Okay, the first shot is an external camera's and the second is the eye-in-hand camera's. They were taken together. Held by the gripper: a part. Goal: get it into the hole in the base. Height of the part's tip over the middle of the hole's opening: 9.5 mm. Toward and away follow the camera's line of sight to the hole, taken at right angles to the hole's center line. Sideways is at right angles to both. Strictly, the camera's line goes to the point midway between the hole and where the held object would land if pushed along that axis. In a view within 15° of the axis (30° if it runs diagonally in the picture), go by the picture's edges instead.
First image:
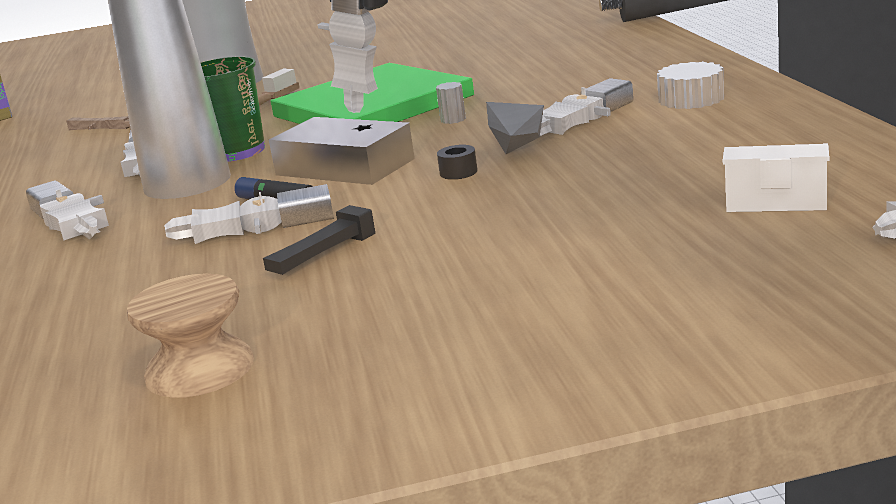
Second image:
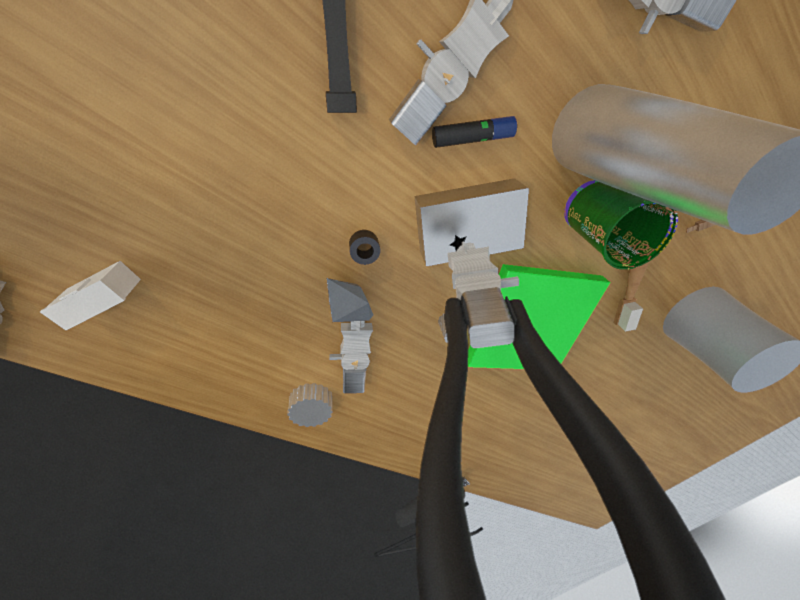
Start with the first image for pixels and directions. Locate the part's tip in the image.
(354, 111)
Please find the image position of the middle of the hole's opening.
(362, 127)
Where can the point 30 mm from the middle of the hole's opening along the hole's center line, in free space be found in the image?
(353, 69)
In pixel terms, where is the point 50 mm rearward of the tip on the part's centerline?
(352, 13)
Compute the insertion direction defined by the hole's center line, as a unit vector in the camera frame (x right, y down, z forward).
[0.13, 0.91, 0.39]
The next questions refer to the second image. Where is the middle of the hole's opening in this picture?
(458, 243)
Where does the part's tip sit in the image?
(465, 245)
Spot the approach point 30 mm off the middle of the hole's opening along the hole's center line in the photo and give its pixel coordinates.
(475, 268)
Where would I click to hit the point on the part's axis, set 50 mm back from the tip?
(480, 298)
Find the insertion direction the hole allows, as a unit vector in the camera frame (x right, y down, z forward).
[-0.15, -0.57, 0.81]
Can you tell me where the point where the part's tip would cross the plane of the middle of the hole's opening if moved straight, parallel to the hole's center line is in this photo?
(460, 238)
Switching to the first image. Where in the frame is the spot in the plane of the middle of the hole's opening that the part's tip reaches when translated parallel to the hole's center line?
(357, 129)
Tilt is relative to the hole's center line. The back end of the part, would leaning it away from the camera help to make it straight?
Yes
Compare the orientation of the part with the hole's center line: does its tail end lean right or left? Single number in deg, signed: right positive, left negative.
7
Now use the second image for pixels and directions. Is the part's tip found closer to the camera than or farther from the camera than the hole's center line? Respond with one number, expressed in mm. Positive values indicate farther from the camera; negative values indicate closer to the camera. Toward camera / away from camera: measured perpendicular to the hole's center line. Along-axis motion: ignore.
-2.1
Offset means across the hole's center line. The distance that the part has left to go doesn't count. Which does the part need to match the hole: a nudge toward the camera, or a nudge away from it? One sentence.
It needs a nudge away from the camera.
